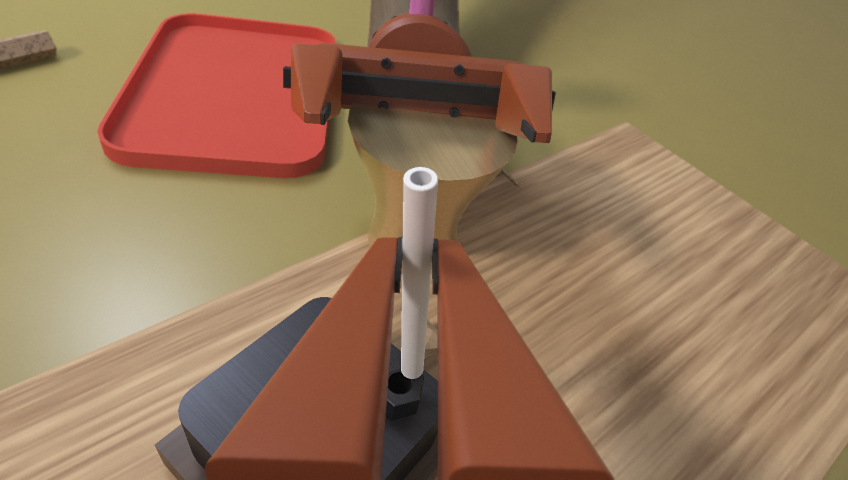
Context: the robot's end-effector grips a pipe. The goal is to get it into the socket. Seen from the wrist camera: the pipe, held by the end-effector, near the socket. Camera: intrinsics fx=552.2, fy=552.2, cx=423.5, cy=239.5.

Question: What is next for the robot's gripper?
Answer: Swing the pipe's rear end 5.4 degrees right and 4.1 degrees farther from the camera, pivoting on its tip. Move the pipe 3.1 mm left and 5.7 mm closer to the camera. Then guide it straight in.
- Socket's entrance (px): (399, 381)
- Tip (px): (412, 368)
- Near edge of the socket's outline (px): (397, 392)
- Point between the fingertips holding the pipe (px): (417, 243)
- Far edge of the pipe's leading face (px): (414, 358)
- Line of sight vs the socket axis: 30.0 degrees
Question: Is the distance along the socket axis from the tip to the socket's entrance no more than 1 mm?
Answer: Yes
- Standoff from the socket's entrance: 0.6 mm
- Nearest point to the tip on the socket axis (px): (399, 380)
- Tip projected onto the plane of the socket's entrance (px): (412, 369)
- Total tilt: 6.7 degrees
